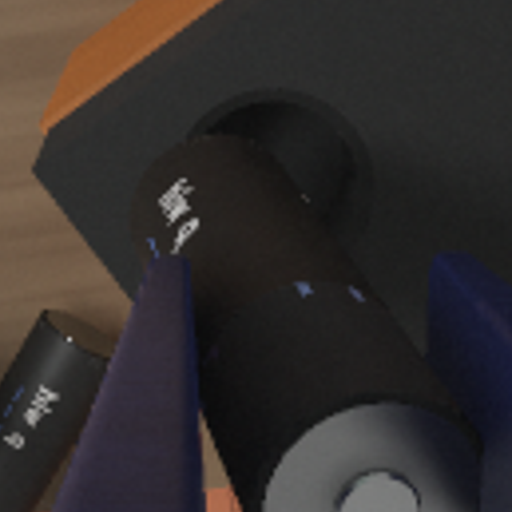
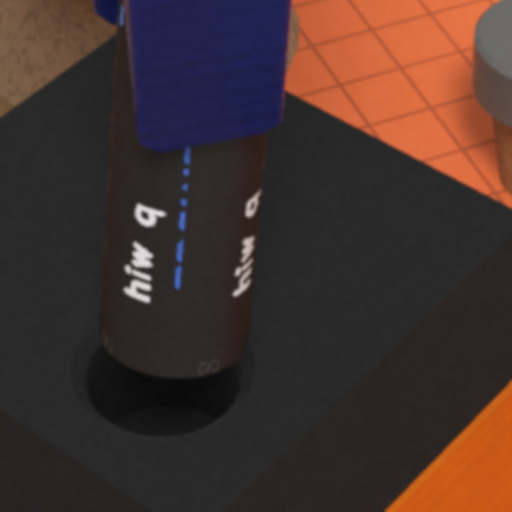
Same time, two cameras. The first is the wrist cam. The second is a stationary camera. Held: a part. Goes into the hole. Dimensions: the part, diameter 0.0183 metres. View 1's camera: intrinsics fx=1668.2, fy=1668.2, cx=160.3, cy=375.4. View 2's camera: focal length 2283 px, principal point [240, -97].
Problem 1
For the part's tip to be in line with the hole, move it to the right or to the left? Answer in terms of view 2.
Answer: Left
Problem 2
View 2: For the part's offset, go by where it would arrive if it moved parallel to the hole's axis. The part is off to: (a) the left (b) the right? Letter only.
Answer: b
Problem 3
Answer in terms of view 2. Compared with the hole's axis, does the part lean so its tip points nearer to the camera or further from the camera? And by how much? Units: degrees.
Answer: 10 degrees nearer
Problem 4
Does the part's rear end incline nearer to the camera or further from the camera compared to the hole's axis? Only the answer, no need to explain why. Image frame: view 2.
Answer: Further
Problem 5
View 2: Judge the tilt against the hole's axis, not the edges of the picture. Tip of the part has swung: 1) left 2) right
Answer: 1
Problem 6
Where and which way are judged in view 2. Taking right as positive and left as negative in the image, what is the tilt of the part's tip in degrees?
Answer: -5°
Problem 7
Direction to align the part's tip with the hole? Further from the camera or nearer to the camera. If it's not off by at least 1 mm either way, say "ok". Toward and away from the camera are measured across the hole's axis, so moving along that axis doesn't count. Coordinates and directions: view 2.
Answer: Further
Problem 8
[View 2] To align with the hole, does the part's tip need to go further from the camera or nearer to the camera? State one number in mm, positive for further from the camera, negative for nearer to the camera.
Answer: 7.0
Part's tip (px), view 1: [212, 215]
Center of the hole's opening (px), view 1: [272, 191]
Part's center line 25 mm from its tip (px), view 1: [260, 301]
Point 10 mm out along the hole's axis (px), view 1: [277, 208]
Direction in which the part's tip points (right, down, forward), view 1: [-0.15, -0.41, 0.90]
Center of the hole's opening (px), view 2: [163, 367]
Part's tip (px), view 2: [173, 335]
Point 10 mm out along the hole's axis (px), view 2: [161, 311]
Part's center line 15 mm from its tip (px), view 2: [181, 230]
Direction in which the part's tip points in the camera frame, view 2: [-0.07, 0.91, 0.42]
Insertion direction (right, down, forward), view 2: [0.01, 0.82, 0.58]
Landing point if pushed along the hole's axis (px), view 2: [176, 408]
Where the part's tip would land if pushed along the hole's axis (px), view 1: [209, 191]
